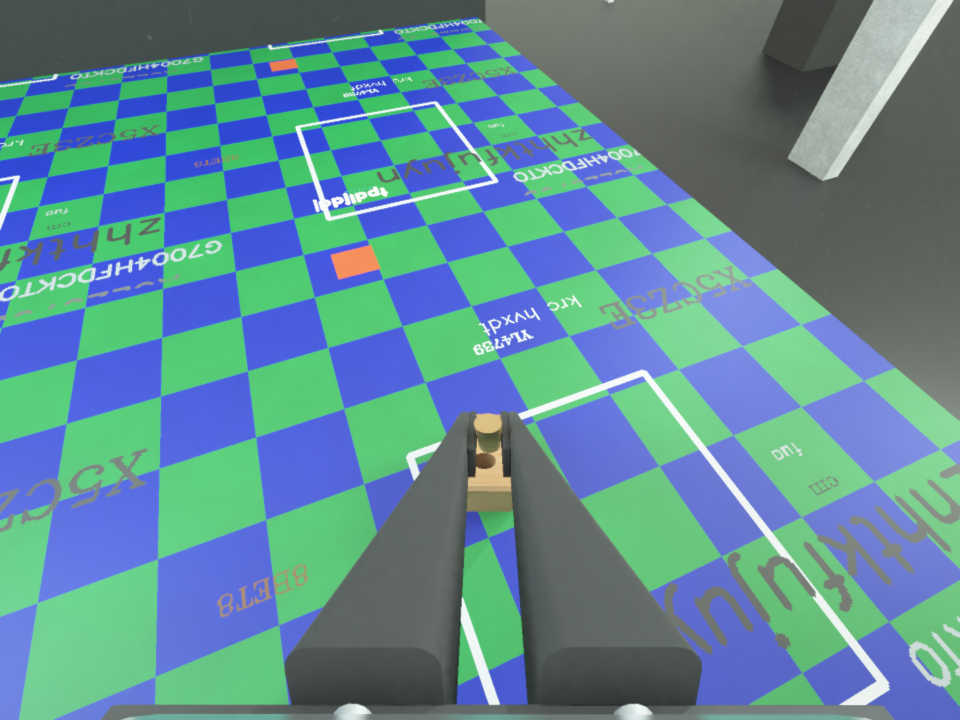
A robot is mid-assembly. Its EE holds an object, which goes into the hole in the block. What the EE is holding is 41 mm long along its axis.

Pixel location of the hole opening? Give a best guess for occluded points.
(484, 460)
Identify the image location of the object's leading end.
(489, 445)
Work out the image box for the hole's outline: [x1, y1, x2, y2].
[472, 452, 495, 469]
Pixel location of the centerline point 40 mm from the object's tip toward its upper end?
(487, 424)
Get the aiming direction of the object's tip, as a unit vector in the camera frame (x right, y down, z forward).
[0.03, 0.33, 0.94]
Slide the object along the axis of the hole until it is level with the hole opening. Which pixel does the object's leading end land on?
(489, 458)
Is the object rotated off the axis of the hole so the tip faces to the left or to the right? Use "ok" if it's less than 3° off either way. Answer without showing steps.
ok
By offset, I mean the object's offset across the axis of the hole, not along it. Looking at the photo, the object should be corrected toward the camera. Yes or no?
Yes
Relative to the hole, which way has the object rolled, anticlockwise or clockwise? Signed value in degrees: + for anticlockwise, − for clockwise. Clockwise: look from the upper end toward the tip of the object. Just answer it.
1
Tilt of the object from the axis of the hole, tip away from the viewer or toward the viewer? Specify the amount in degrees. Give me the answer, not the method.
Away, 18°
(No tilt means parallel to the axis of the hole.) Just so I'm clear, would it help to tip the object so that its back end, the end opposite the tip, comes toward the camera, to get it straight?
No
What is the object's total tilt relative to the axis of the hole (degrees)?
19°
